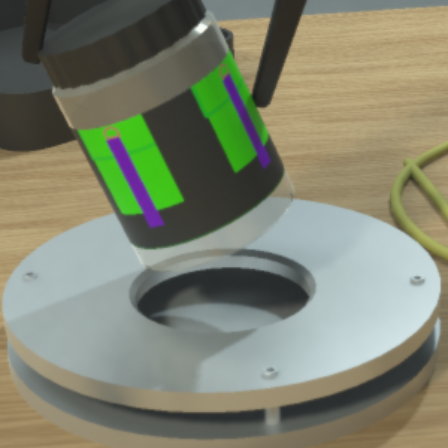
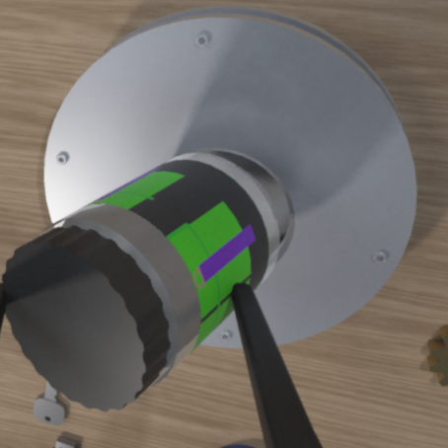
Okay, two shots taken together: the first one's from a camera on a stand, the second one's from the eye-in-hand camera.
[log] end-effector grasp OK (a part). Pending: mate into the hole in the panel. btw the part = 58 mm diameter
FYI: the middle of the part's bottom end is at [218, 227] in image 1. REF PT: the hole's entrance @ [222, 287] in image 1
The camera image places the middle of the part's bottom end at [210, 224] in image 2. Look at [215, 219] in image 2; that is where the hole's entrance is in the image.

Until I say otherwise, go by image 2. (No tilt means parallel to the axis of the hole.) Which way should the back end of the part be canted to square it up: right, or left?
It should be canted right.
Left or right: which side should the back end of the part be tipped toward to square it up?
Right
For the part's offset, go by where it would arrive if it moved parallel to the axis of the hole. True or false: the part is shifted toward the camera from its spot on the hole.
True
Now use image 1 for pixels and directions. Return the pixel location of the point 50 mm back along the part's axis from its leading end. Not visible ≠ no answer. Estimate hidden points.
[155, 99]
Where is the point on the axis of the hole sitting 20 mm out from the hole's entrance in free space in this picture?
[219, 233]
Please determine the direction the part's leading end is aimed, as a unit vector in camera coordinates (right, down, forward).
[0.42, 0.85, 0.32]
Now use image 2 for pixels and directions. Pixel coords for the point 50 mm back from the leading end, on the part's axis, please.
[132, 281]
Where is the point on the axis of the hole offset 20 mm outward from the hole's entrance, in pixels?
[207, 244]
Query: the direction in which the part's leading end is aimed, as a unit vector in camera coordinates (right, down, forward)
[0.61, -0.37, 0.70]
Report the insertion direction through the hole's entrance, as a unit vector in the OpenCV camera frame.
[0.27, -0.49, 0.83]
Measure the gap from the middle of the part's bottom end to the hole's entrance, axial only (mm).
19 mm
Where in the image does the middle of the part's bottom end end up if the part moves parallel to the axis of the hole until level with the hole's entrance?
[217, 201]
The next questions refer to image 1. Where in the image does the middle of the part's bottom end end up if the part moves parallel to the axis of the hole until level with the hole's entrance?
[221, 277]
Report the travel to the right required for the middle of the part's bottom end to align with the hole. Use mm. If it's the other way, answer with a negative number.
0
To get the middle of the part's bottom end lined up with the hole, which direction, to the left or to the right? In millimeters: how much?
0 mm
